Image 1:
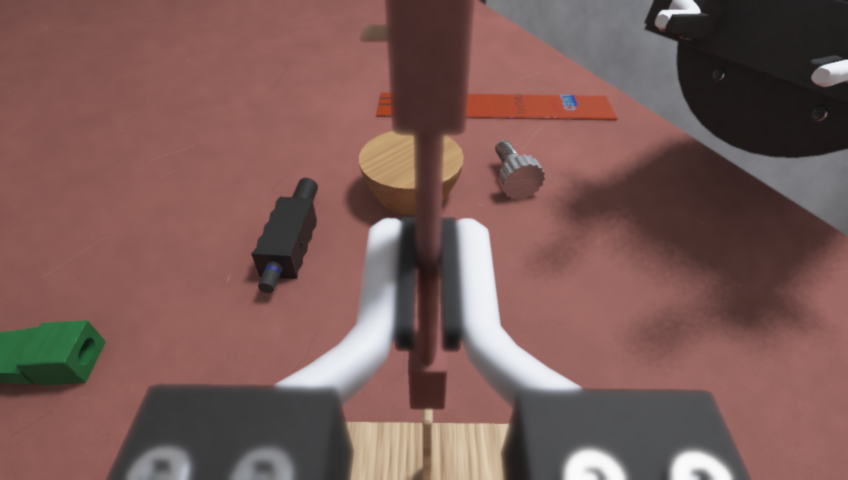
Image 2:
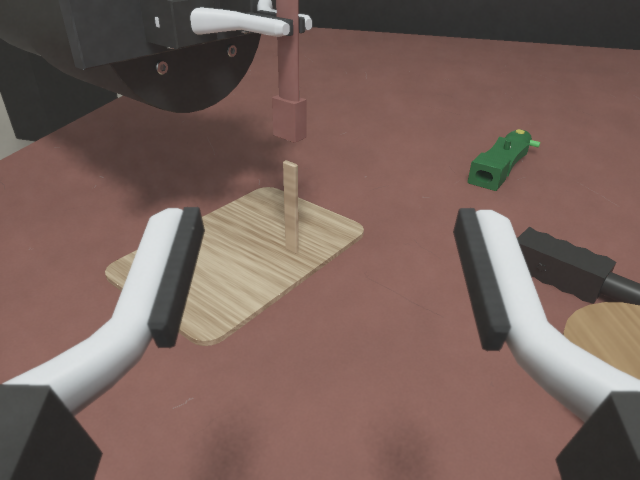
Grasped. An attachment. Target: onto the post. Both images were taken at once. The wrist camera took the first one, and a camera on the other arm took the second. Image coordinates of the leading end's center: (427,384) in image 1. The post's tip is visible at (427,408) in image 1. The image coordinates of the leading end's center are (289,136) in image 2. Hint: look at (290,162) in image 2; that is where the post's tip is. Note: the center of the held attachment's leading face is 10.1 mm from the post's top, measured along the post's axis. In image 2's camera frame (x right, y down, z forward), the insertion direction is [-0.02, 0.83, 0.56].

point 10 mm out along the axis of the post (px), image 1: (427,384)
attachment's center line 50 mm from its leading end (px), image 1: (428,173)
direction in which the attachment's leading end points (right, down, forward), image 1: [0.01, 0.71, 0.71]
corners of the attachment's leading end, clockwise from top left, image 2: (272,135), (285,130), (307,137), (294,143)
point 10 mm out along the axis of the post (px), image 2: (289,137)
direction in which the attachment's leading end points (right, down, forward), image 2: [-0.02, 0.83, 0.56]
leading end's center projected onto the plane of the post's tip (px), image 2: (290,162)
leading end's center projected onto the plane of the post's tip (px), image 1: (427,408)
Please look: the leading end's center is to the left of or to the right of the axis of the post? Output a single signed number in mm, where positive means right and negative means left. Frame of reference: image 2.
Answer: 0.0
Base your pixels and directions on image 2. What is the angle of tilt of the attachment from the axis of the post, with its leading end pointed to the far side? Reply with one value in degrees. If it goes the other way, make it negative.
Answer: 0.0
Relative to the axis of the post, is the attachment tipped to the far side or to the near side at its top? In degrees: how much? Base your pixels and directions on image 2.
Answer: 0.0°
